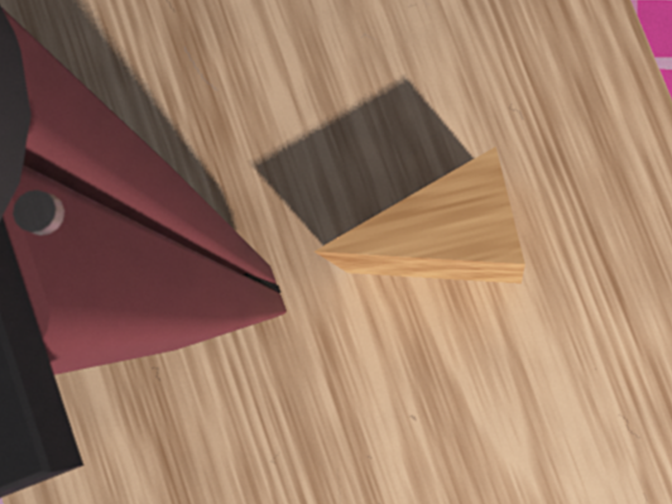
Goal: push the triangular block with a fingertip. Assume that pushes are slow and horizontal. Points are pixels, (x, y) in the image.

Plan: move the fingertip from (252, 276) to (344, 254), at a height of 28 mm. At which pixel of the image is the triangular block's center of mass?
(450, 235)

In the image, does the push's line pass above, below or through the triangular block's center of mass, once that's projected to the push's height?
Through it

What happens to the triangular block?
It slides along with almost no turn.
